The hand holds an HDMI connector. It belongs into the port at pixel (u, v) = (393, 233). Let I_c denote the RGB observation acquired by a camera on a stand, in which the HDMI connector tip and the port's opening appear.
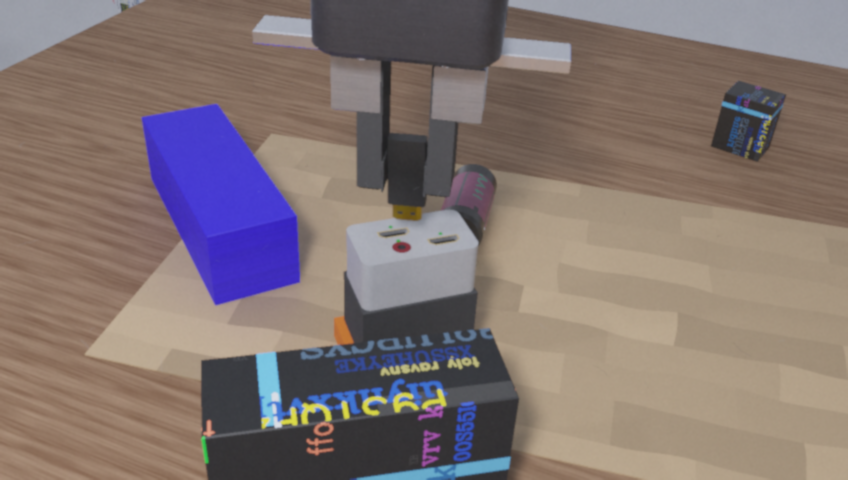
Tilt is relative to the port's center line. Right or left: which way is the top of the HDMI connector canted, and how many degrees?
Left, 1.6 degrees
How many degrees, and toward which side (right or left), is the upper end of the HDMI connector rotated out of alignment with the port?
1.6° to the left
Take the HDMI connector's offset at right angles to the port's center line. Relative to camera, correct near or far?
Near
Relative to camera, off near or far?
Far
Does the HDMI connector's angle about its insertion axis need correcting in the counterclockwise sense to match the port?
Yes.
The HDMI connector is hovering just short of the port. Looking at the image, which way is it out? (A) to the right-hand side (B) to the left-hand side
A
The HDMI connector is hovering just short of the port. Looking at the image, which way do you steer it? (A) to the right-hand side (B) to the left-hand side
B
